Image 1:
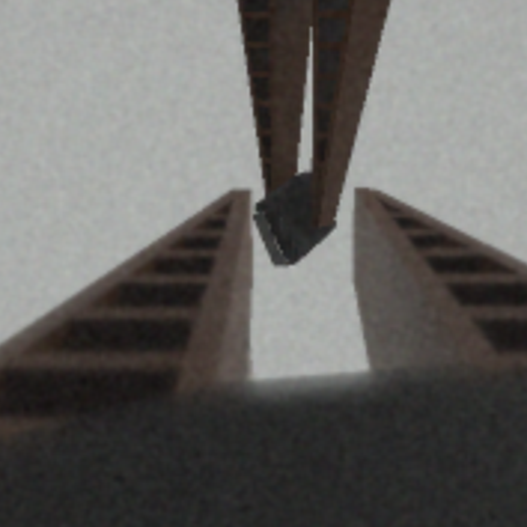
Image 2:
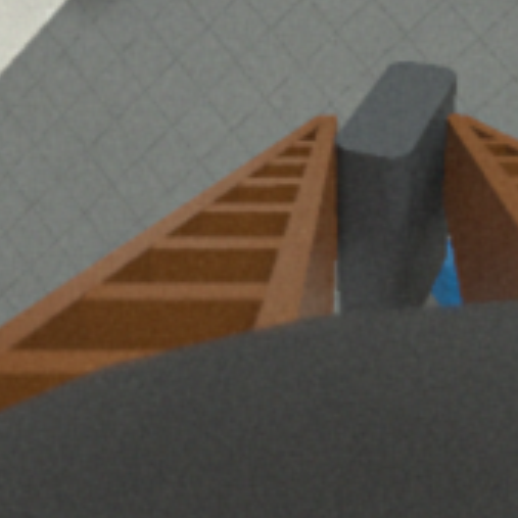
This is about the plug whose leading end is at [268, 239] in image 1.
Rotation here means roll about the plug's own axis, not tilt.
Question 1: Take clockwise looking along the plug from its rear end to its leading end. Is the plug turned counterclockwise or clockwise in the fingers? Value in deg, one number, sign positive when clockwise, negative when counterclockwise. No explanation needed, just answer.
20

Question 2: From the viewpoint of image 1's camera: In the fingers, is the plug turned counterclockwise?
yes

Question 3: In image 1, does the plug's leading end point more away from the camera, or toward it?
toward

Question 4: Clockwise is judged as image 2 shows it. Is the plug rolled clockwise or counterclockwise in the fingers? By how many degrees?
20° clockwise
